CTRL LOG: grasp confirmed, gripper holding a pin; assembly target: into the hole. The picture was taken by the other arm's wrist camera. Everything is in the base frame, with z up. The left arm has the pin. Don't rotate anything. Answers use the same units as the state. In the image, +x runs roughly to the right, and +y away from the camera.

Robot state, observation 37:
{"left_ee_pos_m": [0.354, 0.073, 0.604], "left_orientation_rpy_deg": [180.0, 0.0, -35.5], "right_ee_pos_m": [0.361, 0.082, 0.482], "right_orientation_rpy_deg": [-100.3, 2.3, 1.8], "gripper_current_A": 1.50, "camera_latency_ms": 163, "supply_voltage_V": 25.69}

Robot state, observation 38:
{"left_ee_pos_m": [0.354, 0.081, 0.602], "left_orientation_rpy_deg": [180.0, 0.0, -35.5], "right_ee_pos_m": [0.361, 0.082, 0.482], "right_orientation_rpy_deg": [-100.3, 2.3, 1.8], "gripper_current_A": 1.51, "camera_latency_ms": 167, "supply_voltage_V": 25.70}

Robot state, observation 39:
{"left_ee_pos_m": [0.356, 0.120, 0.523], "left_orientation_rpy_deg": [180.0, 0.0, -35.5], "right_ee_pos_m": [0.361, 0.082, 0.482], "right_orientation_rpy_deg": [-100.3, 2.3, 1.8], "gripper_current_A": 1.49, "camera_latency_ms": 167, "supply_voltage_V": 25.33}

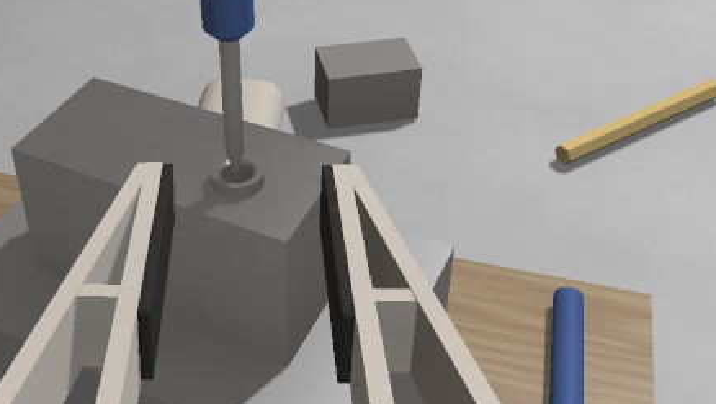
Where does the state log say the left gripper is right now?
[0.356, 0.120, 0.523]

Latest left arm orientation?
[180.0, 0.0, -35.5]

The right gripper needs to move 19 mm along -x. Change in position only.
[-0.019, 0.000, 0.000]

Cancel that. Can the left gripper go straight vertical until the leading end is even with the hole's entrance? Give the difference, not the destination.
[0.000, 0.000, 0.000]

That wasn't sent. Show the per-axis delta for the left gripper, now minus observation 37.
[0.002, 0.047, -0.081]
